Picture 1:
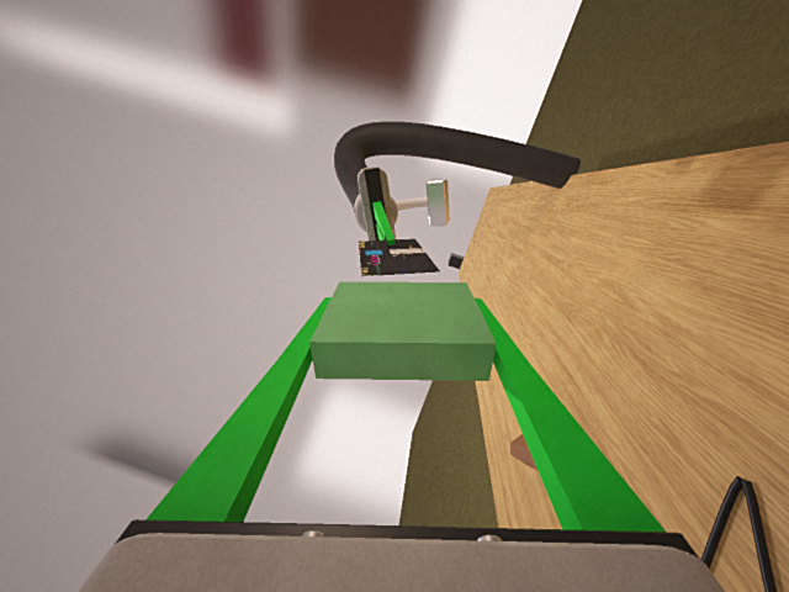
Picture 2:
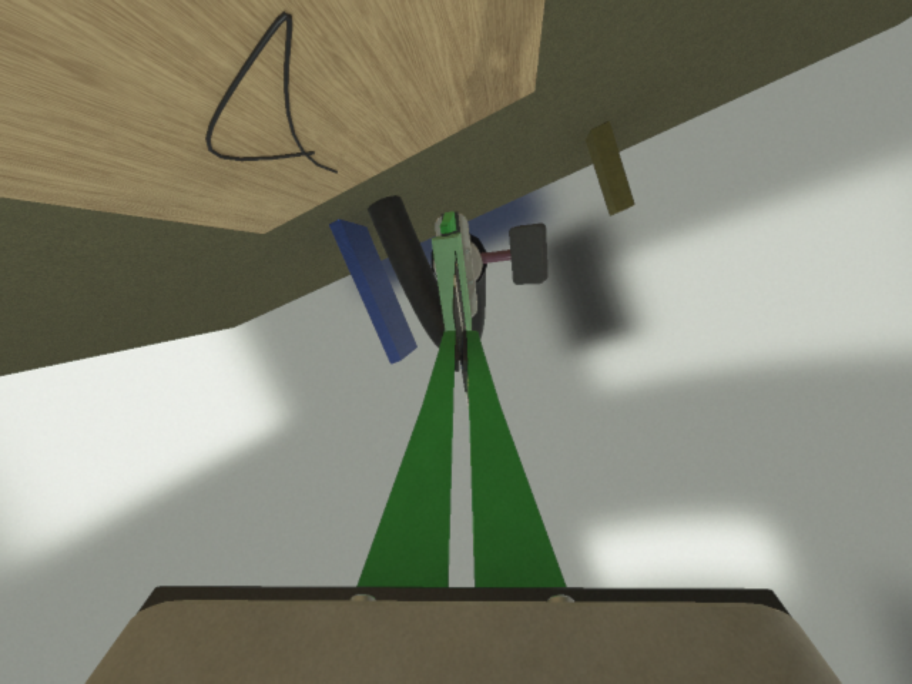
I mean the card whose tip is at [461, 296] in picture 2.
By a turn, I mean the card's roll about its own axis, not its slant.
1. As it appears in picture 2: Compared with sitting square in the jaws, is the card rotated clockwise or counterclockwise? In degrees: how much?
counterclockwise, 7°
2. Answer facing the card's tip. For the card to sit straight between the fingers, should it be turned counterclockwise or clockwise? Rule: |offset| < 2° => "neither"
counterclockwise
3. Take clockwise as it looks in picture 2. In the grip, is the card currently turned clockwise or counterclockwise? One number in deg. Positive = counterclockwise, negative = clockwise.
7
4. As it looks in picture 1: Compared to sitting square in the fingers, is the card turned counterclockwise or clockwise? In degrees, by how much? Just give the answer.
clockwise, 7°
